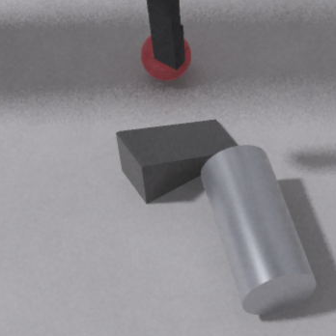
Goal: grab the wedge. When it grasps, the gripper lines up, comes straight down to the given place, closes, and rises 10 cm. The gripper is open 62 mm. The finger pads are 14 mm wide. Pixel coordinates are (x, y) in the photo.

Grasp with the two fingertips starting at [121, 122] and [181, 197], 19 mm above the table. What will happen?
It's held firmly, and lifts cleanly.
